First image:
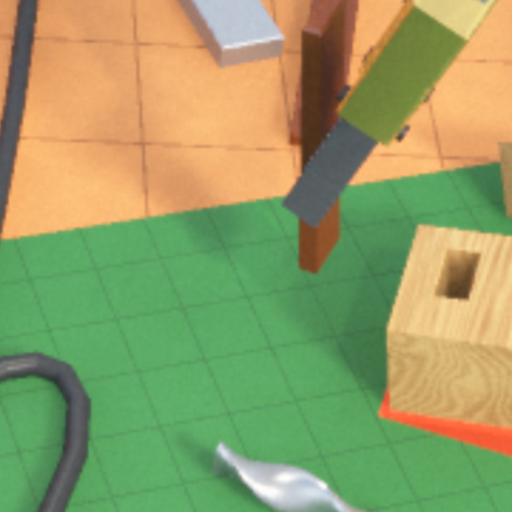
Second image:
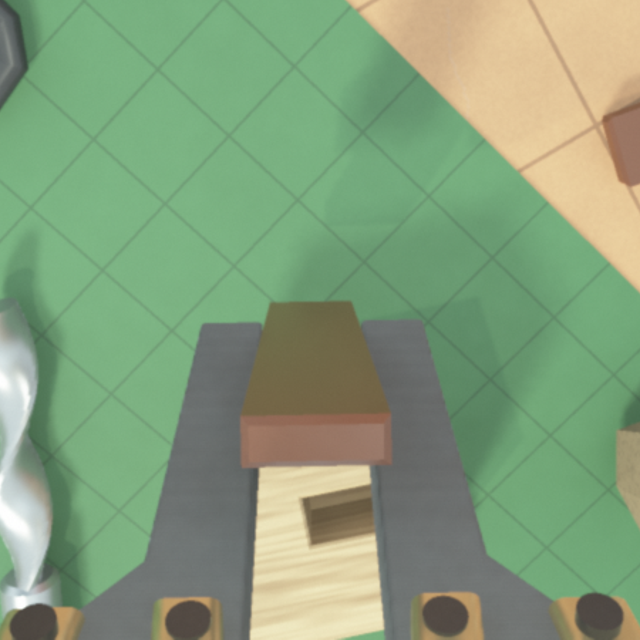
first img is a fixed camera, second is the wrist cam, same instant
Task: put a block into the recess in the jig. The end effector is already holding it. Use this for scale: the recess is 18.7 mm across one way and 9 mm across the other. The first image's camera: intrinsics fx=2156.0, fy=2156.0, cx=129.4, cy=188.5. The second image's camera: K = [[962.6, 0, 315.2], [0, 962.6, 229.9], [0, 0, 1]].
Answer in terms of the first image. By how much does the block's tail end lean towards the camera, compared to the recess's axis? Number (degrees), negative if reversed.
1
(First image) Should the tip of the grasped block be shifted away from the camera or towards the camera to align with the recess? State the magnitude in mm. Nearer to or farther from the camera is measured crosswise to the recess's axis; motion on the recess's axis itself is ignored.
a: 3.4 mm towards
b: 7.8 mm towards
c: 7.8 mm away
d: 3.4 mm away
b
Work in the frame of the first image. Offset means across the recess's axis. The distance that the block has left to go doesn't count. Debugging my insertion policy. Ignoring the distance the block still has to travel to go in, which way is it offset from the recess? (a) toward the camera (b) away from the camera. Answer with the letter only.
b
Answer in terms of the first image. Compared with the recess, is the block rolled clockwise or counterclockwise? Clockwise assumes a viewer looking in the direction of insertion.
clockwise
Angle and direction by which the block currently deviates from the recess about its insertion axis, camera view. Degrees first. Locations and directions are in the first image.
11° clockwise
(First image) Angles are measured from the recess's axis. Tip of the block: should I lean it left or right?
Right.
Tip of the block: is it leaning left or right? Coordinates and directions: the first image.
Left.
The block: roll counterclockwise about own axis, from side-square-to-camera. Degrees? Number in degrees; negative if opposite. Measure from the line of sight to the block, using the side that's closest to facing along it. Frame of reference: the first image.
-23
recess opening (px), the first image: [457, 272]
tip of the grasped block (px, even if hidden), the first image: [318, 255]
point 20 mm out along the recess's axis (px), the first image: [457, 216]
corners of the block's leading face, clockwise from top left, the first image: [322, 238], [335, 242], [314, 273], [302, 269]
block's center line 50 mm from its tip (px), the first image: [322, 114]
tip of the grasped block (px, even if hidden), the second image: [310, 314]
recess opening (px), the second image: [356, 512]
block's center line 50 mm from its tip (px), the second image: [313, 372]
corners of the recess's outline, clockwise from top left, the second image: [301, 498], [400, 478], [410, 525], [311, 546]
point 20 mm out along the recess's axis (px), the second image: [362, 548]
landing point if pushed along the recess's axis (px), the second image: [310, 314]
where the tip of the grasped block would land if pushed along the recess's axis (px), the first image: [319, 256]
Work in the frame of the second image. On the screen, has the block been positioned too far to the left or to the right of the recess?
It has been positioned too far to the left.
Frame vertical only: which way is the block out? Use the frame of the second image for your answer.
Toward the top
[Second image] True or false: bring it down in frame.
True
